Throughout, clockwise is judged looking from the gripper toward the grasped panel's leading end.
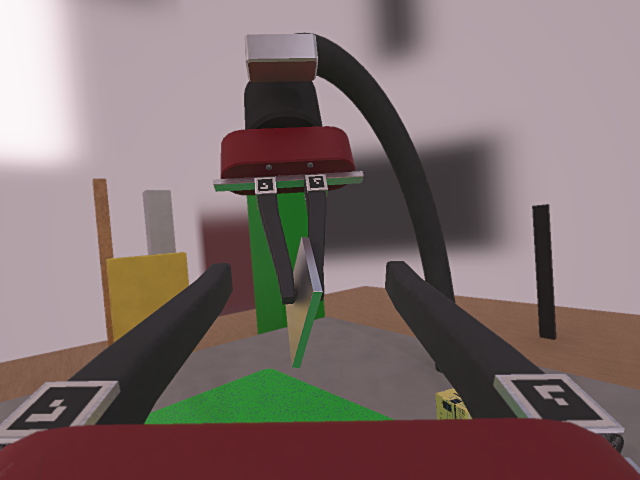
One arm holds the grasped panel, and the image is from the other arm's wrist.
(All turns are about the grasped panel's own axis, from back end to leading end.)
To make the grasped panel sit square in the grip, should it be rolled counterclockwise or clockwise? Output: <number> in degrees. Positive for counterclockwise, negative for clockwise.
-13
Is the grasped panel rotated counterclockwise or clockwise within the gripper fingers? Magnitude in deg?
counterclockwise, 13°
